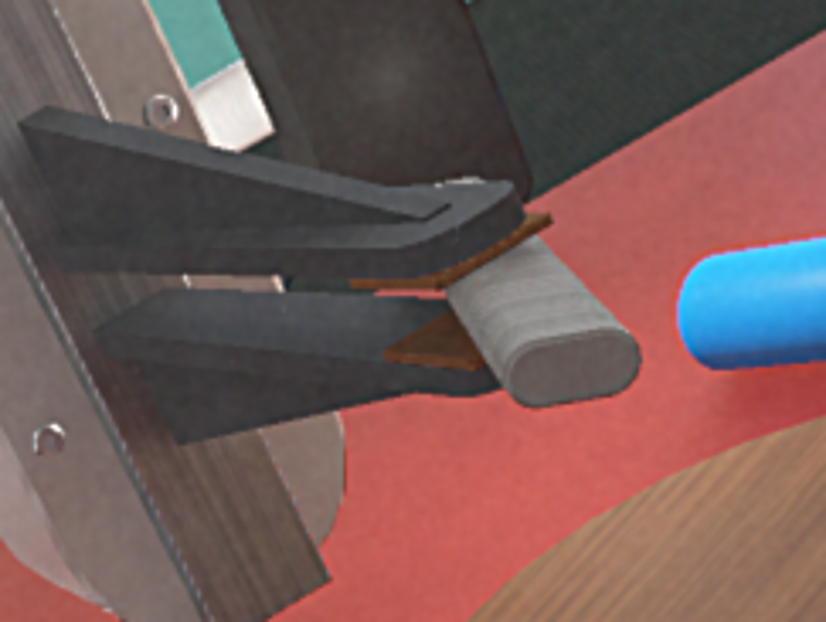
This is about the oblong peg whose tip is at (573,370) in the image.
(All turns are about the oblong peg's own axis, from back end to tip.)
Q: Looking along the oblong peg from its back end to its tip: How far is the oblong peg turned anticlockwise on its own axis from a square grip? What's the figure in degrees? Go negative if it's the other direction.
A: +17
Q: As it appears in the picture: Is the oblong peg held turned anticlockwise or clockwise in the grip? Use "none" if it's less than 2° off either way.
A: clockwise
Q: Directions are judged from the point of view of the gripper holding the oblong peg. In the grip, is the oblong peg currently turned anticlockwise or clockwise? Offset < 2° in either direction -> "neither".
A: anticlockwise
